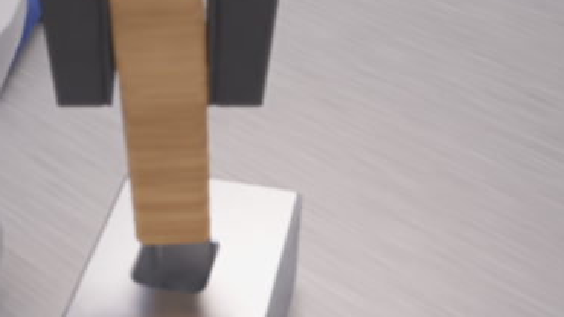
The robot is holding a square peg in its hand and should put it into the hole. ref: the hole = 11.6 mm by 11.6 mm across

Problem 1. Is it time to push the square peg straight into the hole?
Not yet. Swing the square peg's top 5° towards the camera, pivoting on its leading end. Roll it 15° clockwise, as seen from its top. Then guide it straight in.
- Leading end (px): [173, 219]
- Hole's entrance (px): [175, 259]
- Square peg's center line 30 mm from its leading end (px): [160, 35]
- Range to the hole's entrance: 14.5 cm
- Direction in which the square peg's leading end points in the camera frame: [0.05, 0.76, 0.65]
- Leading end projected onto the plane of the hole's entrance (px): [175, 259]
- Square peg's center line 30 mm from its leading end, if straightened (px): [163, 46]
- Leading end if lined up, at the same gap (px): [173, 219]
